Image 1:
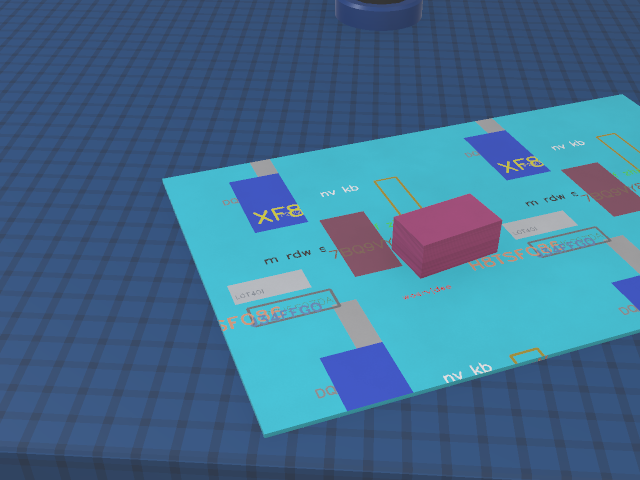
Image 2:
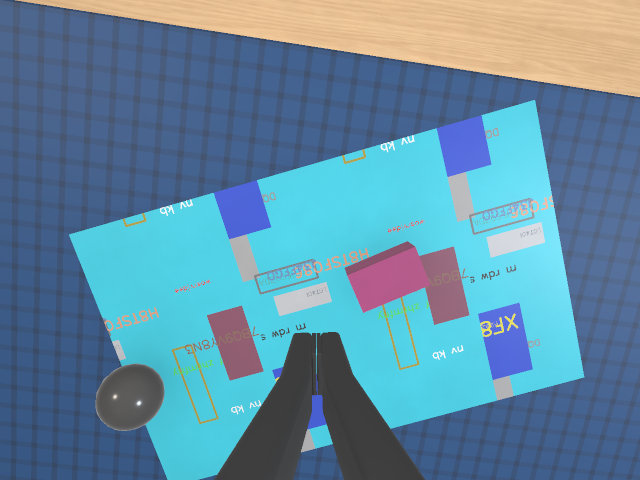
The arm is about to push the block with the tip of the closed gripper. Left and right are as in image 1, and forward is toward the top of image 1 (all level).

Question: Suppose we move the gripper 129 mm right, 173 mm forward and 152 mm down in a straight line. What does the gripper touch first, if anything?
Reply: Nothing
